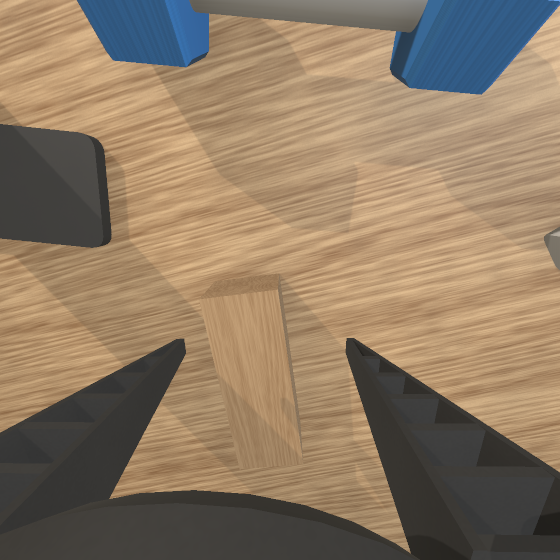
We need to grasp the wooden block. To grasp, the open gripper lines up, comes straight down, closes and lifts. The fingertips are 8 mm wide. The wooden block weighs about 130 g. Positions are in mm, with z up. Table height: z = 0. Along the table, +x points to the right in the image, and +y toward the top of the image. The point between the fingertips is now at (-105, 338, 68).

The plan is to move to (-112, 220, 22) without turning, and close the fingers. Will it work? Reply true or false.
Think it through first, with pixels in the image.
Open fingertips: (214, 448) and (311, 449)
Their height above the table: 22 mm
Way in: clear.
The fingers overlap it by 14 mm from their tips.
Width at the pads: 45 mm
Once gripped, the pads press on it head-on.
Weight: about 130 g
Center of mass: (259, 372), 65 mm horizontally from the middle of where it's gripped
The pads can hold that.
Answer: true

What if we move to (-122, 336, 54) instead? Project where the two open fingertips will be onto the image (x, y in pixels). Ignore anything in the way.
(162, 335) and (306, 334)

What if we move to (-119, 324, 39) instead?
(182, 340) and (309, 339)
